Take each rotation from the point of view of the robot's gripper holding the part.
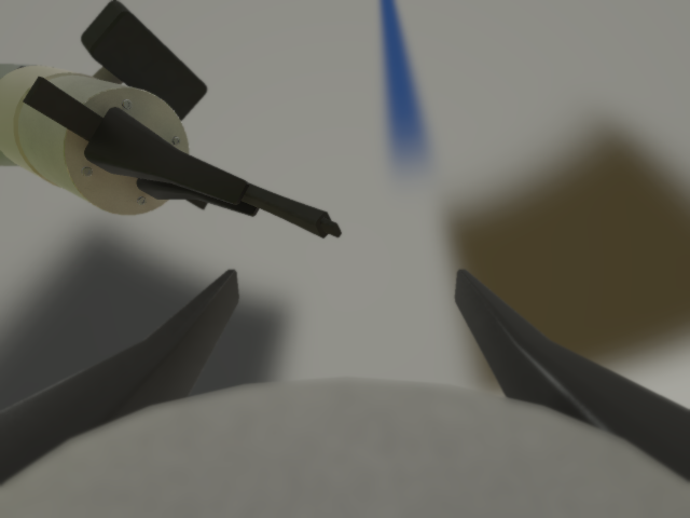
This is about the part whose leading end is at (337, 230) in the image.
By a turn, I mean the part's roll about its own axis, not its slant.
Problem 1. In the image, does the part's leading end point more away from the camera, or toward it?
Toward
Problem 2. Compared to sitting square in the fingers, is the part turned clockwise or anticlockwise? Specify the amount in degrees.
Anticlockwise, 17°
